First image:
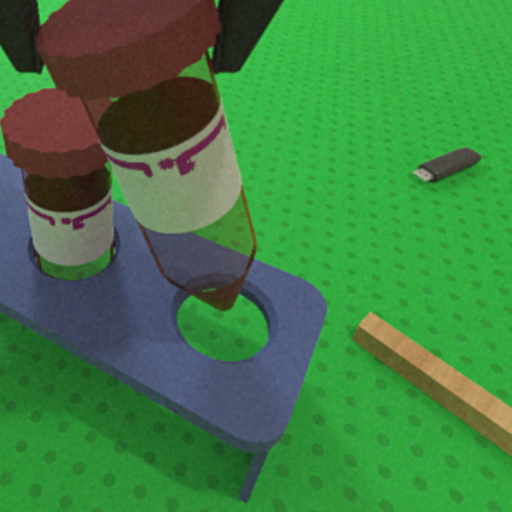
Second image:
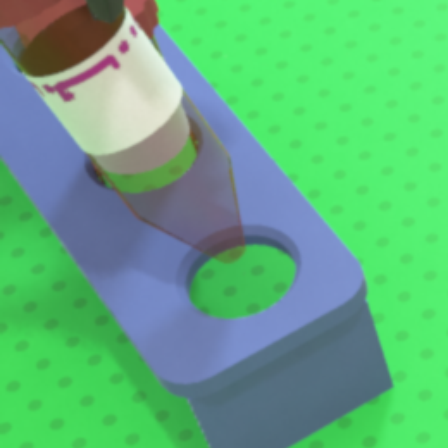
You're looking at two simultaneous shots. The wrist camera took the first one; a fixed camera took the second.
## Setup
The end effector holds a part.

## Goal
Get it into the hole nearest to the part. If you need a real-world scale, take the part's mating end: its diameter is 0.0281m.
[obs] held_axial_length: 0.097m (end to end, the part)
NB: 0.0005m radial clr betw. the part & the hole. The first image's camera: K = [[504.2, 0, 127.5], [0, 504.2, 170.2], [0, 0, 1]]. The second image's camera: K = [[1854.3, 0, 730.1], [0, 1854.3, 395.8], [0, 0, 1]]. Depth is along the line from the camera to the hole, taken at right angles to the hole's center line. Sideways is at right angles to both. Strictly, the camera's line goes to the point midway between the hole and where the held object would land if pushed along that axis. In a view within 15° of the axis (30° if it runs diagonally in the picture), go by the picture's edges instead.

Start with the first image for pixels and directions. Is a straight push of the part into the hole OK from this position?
Not yet. Swing the part's rear end 17.6 degrees right and 6.2 degrees away from the camera, pivoting on its lower end. Move the part 0.8 mm right and 0.8 mm towards the camera. Then push it straight in.
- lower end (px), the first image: [223, 301]
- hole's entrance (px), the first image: [224, 314]
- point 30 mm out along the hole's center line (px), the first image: [237, 249]
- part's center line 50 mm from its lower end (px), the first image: [182, 184]
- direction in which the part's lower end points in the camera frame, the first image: [0.32, 0.73, 0.60]
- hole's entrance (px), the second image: [238, 271]
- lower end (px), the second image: [233, 254]
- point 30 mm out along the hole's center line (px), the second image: [207, 192]
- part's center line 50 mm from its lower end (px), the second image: [126, 109]
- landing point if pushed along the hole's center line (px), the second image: [238, 267]
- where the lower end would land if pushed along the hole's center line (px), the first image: [221, 311]
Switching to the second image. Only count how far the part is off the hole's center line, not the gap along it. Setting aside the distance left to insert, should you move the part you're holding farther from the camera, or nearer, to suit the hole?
Nearer
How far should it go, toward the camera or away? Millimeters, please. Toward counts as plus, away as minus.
+1.1 mm
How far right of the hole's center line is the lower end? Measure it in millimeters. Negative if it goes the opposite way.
0.4
